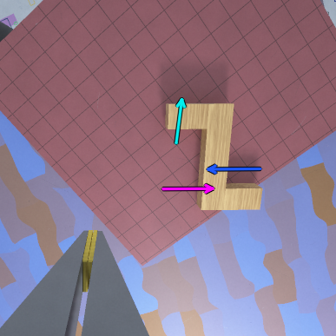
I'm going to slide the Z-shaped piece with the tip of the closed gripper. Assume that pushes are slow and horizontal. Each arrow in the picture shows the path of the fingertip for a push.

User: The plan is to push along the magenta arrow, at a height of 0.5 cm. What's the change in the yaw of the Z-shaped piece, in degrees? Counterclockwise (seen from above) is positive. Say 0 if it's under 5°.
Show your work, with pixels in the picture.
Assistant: The push goes from (163, 188) to (212, 188).
In the picture, it goes mostly right.
The center of mass is at (213, 157).
The push's line passes below the center of mass.
Pushing right, below the center of mass, turns it counterclockwise.
Answer: 17
